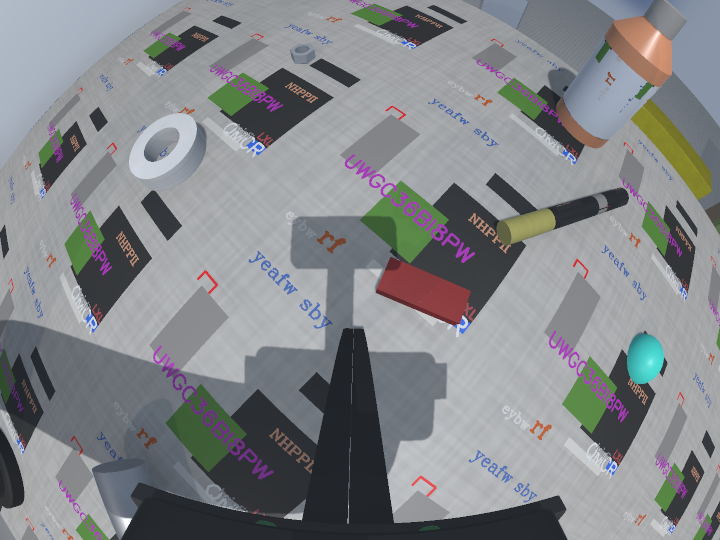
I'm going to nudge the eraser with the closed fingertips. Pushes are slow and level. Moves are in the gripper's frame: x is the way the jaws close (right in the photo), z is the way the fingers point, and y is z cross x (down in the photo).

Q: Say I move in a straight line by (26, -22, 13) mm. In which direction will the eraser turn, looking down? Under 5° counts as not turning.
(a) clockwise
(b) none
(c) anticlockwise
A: a

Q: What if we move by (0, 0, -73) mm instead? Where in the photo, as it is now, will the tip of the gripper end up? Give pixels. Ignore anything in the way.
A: (350, 425)

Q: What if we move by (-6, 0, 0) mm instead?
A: (342, 331)

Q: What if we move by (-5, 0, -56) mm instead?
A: (338, 394)
